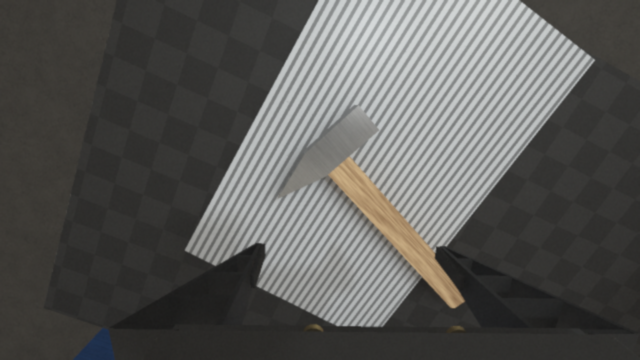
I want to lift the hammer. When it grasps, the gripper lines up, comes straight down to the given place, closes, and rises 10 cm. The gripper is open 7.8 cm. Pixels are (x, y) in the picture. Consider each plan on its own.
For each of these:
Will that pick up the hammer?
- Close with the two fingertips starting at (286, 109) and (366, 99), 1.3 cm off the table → No
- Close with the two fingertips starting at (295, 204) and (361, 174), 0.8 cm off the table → No
